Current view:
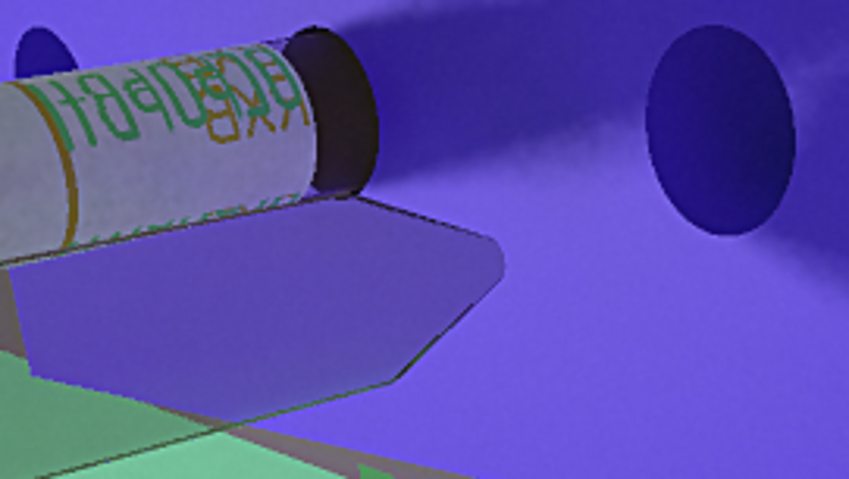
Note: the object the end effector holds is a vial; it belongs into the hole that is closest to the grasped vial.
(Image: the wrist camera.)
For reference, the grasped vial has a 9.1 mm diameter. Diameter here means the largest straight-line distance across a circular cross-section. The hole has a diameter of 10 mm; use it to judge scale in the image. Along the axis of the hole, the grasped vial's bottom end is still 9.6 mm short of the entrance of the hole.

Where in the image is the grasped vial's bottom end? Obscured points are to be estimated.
x=490, y=260

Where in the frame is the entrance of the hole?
x=718, y=133

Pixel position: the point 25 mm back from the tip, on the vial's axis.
x=46, y=366

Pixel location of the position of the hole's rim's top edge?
x=696, y=27

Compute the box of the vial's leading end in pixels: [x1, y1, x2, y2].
[475, 237, 505, 283]

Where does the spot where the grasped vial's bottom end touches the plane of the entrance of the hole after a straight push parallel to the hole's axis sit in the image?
x=624, y=224

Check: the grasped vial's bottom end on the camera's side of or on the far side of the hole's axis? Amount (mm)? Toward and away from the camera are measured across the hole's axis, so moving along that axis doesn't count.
far side, 7.9 mm

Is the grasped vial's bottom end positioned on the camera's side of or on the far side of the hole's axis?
far side

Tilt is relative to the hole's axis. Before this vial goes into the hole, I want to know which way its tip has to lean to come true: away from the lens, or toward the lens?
Away from the lens
